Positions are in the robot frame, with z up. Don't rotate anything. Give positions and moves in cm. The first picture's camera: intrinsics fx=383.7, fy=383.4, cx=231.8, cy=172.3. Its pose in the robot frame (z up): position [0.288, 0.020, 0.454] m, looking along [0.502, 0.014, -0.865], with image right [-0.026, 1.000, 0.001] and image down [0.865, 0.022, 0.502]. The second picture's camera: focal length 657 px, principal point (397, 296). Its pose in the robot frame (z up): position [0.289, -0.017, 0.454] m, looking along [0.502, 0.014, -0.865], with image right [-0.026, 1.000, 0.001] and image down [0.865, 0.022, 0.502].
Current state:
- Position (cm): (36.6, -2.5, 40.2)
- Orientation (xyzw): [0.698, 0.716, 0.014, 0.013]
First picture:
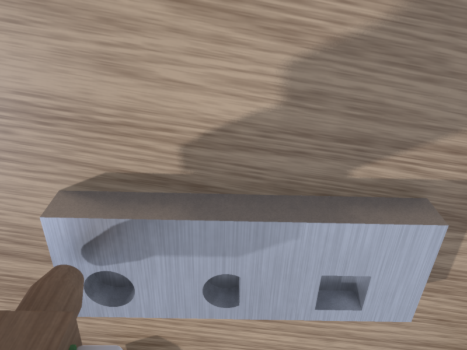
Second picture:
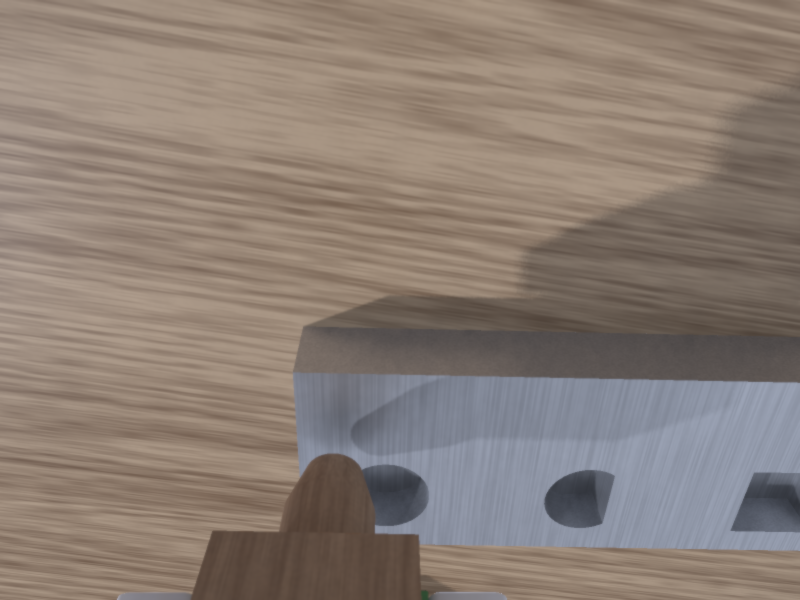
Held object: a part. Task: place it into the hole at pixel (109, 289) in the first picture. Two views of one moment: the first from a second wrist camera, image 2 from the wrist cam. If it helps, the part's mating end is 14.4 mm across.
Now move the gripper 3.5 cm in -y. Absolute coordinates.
(36.6, -6.0, 40.2)
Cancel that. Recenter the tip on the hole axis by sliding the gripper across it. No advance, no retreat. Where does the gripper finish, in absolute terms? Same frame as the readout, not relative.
(37.8, -1.6, 40.2)
